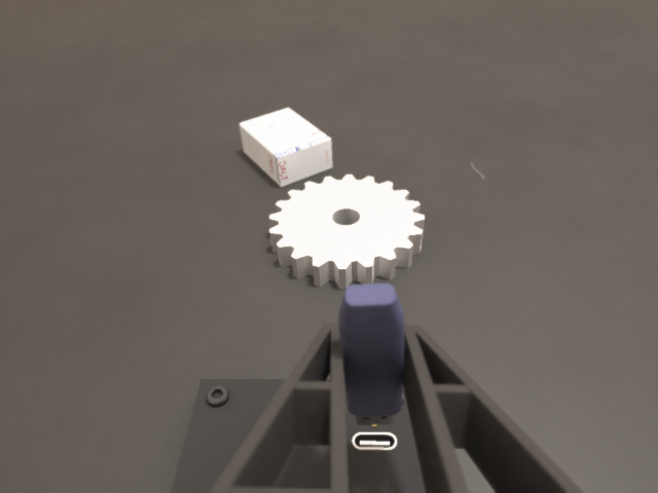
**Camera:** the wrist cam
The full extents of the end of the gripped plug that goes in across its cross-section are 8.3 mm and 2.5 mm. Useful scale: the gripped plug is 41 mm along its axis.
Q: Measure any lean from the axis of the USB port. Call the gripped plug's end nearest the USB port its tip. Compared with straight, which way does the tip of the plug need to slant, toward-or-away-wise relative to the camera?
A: Toward the camera
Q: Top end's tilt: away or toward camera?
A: toward
